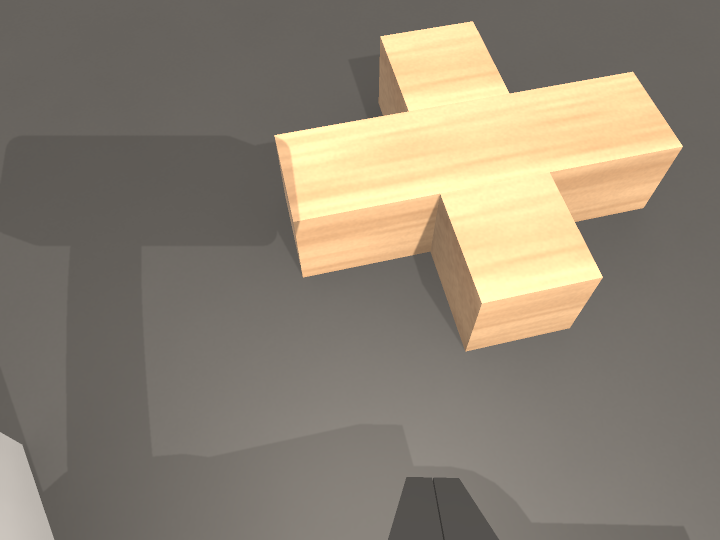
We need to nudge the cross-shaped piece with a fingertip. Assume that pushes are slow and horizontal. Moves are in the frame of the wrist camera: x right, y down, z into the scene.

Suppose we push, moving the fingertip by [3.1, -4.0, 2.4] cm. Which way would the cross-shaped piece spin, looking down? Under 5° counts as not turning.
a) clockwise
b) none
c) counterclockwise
c
